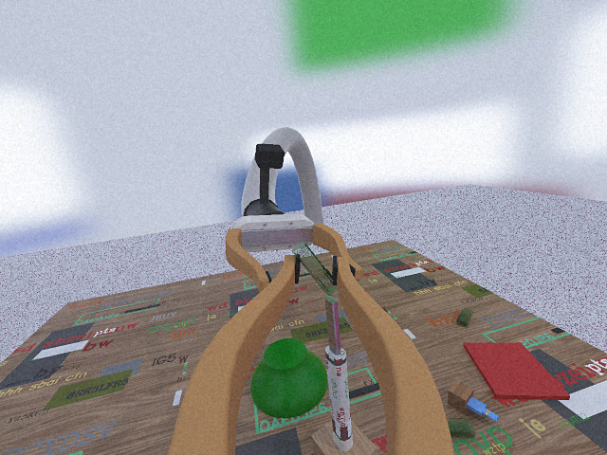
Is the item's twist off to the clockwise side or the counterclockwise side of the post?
clockwise
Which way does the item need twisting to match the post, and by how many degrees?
Counterclockwise, 14°
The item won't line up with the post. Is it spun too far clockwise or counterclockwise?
It's spun 14° too far clockwise.
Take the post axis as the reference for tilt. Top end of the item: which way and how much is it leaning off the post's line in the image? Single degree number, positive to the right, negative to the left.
-31°
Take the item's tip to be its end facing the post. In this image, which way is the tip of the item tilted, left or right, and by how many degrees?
Right, 31 degrees
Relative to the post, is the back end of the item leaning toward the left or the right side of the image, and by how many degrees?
Toward the left side, 31 degrees
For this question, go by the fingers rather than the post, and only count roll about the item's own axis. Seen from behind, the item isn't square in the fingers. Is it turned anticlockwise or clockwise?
anticlockwise
